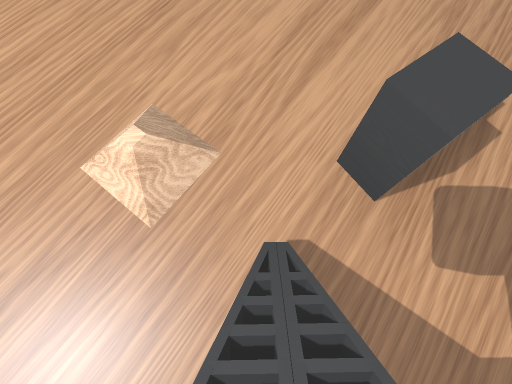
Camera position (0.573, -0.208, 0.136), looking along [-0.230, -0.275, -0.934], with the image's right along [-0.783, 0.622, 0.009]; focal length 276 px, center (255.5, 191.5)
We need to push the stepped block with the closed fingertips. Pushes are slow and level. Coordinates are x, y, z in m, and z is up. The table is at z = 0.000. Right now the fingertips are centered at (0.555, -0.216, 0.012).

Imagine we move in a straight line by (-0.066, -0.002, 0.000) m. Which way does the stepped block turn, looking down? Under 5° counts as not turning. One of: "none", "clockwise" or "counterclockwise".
none
